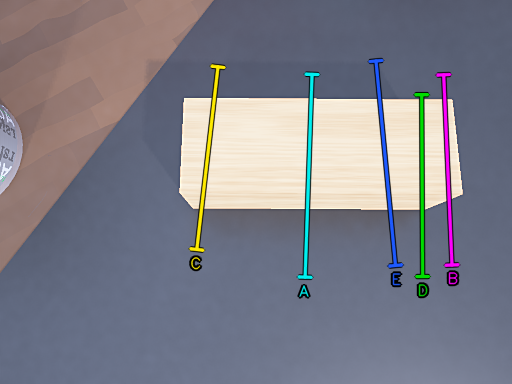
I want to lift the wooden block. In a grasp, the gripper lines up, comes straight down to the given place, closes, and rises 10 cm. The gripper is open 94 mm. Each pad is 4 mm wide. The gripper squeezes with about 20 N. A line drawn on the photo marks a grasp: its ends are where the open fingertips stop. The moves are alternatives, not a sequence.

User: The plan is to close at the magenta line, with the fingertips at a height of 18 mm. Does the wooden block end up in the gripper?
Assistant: No

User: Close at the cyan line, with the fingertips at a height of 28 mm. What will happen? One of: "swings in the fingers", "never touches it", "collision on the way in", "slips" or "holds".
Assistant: holds

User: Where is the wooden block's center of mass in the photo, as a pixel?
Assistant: [313, 157]
